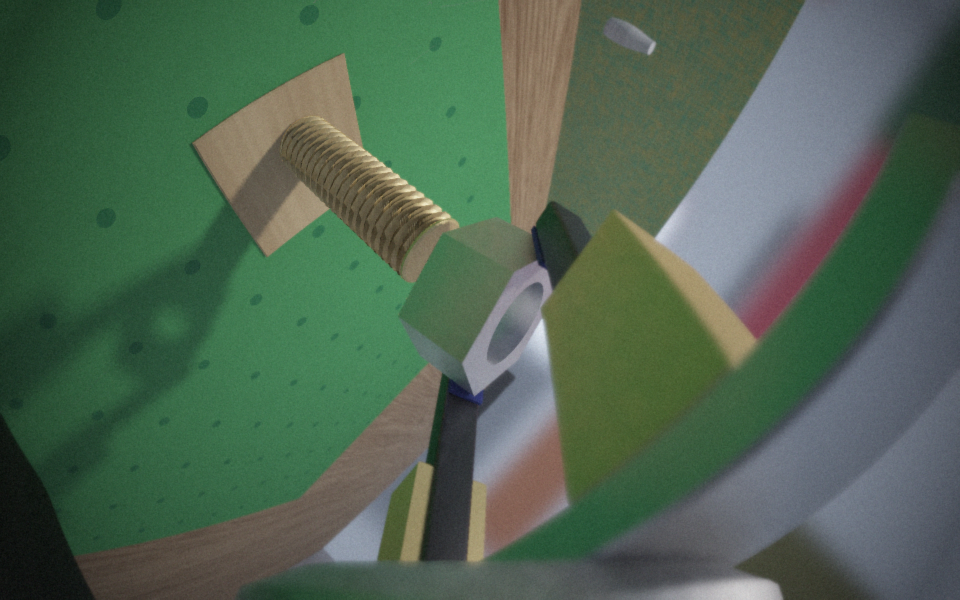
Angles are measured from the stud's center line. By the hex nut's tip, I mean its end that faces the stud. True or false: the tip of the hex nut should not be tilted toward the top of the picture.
False
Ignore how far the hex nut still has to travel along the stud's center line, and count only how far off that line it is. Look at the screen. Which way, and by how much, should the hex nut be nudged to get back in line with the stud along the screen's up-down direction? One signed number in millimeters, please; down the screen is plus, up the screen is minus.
-2.9 mm
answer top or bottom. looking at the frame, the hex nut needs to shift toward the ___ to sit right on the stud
top
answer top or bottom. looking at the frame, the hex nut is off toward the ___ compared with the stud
bottom
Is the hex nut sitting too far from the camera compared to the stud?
No
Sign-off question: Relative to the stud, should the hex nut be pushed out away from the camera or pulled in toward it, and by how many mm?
Out away from the camera, 2.6 mm
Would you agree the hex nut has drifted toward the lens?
Yes
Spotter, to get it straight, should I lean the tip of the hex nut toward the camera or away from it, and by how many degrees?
Toward the camera, 9°
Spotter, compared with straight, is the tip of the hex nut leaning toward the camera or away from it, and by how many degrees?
Away from the camera, 9°
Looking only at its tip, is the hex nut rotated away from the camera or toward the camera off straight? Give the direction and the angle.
Away from the camera, 9°
